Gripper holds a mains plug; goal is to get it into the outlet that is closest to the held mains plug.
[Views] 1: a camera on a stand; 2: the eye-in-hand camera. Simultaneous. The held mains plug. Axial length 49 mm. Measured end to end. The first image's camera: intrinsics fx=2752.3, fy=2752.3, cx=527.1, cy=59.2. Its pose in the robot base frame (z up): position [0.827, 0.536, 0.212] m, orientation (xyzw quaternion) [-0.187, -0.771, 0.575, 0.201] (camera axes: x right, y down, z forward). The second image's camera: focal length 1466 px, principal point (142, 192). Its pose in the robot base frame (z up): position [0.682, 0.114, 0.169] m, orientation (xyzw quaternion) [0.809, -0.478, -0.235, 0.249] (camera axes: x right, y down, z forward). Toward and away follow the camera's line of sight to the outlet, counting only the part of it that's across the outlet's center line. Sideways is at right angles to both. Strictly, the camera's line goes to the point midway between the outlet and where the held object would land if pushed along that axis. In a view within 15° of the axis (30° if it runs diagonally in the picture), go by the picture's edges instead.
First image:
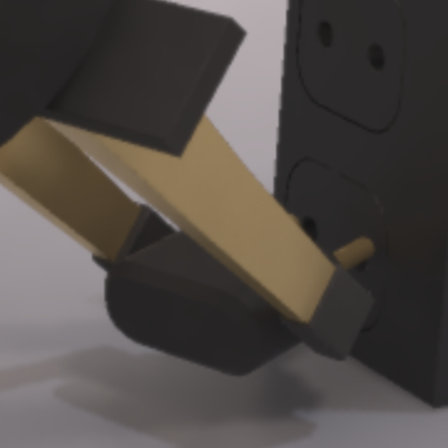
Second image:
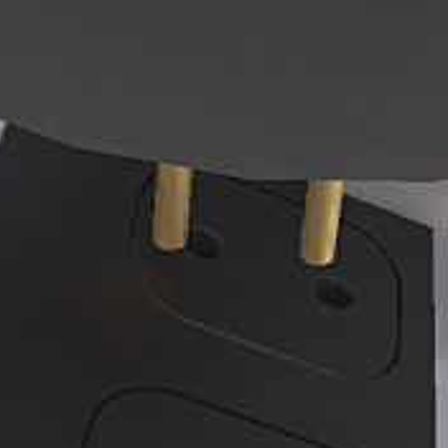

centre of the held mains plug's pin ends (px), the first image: (330, 235)
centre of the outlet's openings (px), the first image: (333, 244)
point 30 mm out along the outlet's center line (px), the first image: (209, 262)
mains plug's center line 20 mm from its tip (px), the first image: (268, 269)
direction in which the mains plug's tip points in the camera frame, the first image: [0.57, -0.30, 0.77]
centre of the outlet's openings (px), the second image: (269, 267)
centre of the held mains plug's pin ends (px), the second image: (242, 250)
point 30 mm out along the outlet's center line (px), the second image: (368, 104)
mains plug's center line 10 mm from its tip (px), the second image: (249, 185)
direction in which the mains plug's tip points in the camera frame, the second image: [-0.05, 0.85, 0.52]
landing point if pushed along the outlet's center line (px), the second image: (228, 275)
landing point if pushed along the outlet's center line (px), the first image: (350, 232)
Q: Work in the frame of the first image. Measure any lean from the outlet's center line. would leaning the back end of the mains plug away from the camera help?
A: yes
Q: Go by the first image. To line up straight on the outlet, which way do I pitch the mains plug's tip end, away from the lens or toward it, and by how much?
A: Toward the lens, 14°
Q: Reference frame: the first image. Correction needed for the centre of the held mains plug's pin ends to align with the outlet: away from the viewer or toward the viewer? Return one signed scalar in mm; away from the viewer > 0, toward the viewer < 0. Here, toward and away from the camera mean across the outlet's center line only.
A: 6.8
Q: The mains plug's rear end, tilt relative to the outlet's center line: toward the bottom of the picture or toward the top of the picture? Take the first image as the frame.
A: down
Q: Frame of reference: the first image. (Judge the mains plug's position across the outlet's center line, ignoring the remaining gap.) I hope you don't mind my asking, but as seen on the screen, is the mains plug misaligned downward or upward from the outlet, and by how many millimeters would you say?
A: Upward, 1.9 mm
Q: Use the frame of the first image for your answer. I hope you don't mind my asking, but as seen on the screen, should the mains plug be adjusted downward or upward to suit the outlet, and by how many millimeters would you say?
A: Downward, 1.9 mm
